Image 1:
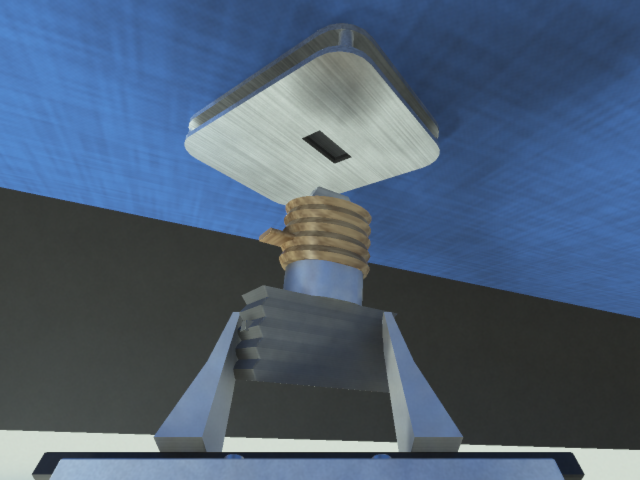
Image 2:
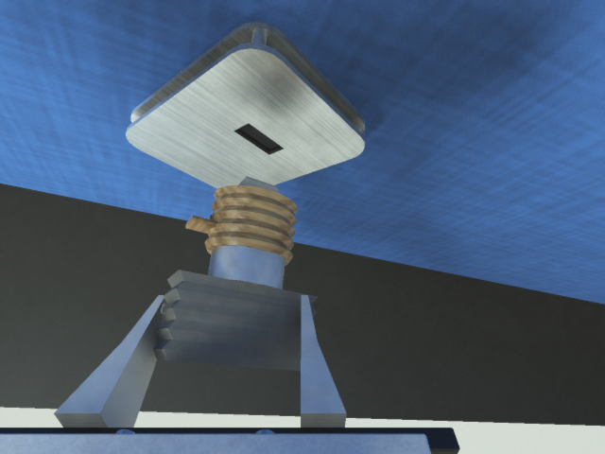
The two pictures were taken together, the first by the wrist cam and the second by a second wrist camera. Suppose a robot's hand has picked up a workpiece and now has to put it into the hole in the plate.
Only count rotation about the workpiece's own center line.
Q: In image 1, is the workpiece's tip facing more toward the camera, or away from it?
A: Away

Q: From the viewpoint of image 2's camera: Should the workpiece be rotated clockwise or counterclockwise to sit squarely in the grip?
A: Counterclockwise
